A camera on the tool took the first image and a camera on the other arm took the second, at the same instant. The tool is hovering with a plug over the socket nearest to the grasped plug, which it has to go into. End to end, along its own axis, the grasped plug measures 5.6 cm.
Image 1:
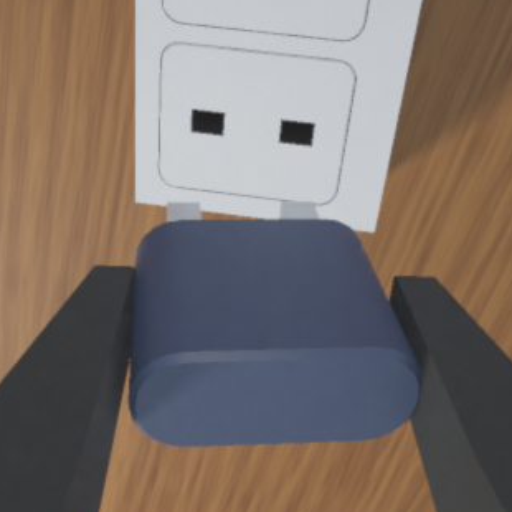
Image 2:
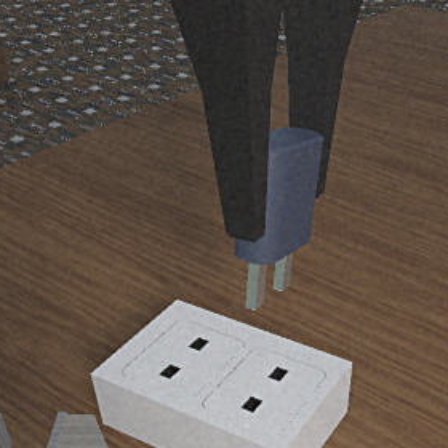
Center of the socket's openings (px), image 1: (252, 127)
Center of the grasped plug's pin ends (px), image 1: (239, 209)
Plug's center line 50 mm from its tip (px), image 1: (272, 373)
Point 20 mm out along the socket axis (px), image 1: (242, 159)
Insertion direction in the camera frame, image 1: [0.13, -0.54, 0.83]
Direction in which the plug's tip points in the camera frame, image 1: [-0.08, -0.55, 0.83]
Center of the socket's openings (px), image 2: (265, 388)
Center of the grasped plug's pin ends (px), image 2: (268, 297)
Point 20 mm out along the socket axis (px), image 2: (265, 351)
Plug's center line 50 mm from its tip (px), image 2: (282, 157)
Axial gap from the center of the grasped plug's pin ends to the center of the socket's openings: 44.3 mm
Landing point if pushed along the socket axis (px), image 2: (268, 385)
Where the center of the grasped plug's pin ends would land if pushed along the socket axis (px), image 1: (262, 129)

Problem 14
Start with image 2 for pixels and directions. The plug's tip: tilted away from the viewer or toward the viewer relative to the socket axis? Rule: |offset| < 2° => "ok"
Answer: Toward

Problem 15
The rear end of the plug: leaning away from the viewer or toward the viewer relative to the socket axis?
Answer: Away

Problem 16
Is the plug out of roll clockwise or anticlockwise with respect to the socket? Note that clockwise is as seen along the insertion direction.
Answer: Anticlockwise

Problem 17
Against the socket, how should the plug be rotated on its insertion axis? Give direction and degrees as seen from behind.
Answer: Clockwise 2°

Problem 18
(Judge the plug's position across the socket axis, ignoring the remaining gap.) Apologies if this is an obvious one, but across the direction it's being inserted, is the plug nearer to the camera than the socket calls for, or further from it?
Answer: further

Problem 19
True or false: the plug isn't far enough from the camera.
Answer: False

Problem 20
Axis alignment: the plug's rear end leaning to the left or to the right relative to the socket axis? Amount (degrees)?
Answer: Right, 6°

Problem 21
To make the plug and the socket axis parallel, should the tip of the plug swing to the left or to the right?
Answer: Right
